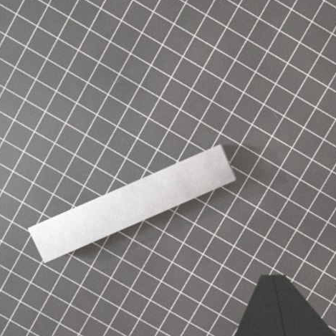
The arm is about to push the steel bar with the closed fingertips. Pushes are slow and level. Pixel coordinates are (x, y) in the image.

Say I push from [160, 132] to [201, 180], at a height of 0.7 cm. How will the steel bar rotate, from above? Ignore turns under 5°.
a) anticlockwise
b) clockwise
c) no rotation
b
